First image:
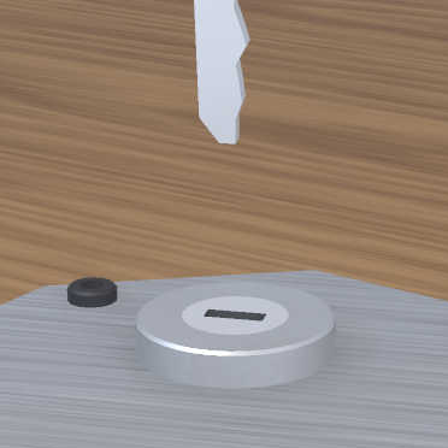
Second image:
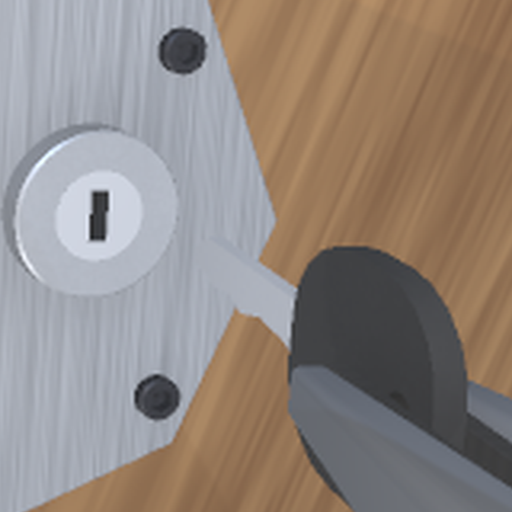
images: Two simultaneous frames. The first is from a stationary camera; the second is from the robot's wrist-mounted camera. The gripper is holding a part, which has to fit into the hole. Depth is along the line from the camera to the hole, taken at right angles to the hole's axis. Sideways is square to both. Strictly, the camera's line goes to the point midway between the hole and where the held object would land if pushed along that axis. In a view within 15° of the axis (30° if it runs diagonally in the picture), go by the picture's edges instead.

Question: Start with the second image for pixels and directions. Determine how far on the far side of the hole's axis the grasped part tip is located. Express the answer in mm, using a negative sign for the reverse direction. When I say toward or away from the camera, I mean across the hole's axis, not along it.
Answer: 1.4
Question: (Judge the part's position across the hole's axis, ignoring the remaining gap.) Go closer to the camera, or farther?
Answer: Closer.
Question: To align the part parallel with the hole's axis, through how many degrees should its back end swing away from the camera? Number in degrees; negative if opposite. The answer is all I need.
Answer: 7
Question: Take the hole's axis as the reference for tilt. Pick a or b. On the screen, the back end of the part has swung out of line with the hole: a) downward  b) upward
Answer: a
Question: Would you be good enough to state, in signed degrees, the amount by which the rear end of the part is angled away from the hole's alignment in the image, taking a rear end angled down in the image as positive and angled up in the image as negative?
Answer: +5°
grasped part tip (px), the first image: [229, 140]
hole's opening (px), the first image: [235, 315]
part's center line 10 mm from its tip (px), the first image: [226, 58]
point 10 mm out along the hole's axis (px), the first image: [234, 233]
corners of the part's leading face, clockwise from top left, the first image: [223, 136], [239, 137], [235, 144], [219, 142]
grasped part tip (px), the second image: [202, 255]
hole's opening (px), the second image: [98, 215]
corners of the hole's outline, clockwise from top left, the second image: [91, 190], [109, 189], [106, 240], [88, 241]
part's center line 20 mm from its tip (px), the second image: [285, 317]
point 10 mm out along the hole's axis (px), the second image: [138, 238]
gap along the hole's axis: 20.4 mm
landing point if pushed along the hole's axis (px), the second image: [115, 207]
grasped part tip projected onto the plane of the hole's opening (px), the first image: [230, 307]
